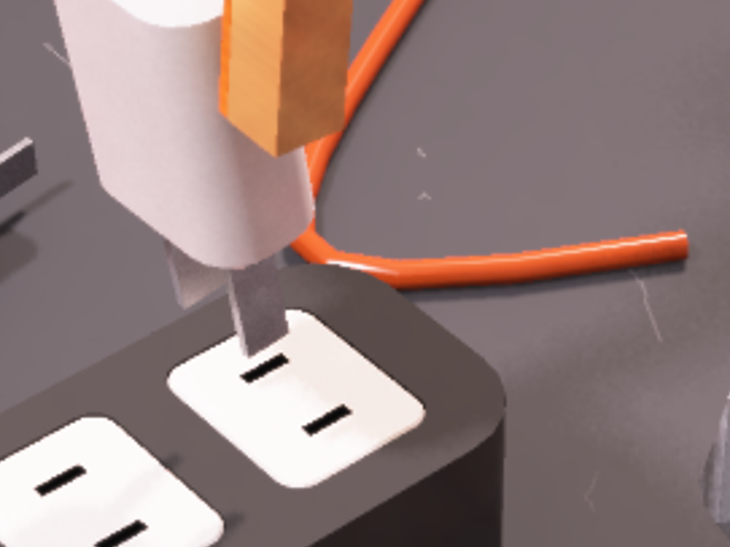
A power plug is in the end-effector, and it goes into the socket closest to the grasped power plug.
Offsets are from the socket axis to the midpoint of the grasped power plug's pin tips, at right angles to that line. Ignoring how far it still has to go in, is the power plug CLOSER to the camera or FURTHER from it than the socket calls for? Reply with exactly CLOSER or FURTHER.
CLOSER

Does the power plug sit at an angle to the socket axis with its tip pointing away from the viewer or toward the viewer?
Away

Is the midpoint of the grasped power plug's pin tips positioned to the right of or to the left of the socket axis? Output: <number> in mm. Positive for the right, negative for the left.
-7.1

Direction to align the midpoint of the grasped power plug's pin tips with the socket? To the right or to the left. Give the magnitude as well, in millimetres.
7.1 mm right

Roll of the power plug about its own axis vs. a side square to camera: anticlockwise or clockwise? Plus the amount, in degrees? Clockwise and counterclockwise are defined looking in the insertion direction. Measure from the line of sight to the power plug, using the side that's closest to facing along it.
29° anticlockwise

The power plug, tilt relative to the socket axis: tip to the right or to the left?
Right

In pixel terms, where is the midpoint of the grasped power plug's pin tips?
(234, 320)

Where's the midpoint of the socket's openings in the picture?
(295, 394)

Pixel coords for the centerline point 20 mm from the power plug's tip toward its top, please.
(206, 195)

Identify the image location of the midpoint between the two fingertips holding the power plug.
(170, 35)

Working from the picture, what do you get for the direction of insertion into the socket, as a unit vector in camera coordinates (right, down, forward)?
[-0.01, 0.71, 0.71]

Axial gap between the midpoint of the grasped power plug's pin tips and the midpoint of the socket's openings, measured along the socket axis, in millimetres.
17.8 mm

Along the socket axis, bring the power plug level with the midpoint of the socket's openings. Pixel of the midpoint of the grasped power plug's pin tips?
(240, 427)

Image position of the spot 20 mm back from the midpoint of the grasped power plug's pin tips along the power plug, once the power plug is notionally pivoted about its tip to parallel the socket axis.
(225, 189)
